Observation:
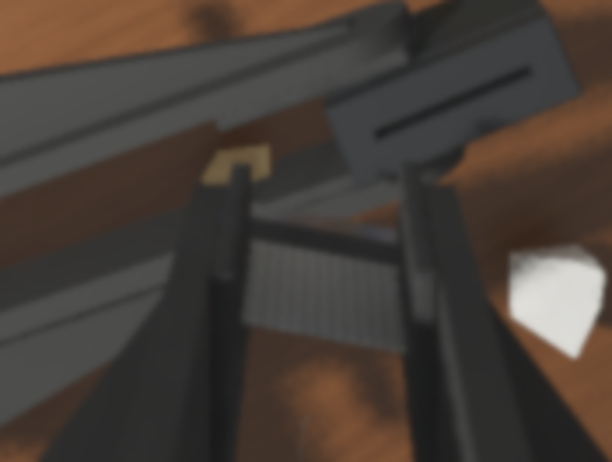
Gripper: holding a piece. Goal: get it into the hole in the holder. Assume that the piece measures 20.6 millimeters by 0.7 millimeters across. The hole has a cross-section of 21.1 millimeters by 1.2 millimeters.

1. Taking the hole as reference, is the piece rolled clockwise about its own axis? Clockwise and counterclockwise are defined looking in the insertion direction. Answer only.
yes
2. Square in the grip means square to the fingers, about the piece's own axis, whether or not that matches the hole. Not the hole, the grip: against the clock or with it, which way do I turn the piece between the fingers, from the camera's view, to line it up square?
against
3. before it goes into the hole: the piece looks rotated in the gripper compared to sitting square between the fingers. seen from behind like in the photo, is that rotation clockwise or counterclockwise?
clockwise
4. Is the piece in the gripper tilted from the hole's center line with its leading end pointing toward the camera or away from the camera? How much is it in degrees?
0 degrees
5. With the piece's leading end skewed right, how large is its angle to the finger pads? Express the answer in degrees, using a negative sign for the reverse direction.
0
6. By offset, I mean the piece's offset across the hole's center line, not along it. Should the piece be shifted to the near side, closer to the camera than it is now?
Yes
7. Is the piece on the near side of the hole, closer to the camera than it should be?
No
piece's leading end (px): (323, 219)
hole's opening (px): (454, 103)
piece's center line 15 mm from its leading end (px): (323, 275)
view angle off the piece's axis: 21 degrees
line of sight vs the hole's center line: 17 degrees
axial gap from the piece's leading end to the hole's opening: 20 mm
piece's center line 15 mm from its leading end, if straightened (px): (323, 275)
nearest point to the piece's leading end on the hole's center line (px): (470, 158)
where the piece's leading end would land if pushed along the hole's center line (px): (323, 158)
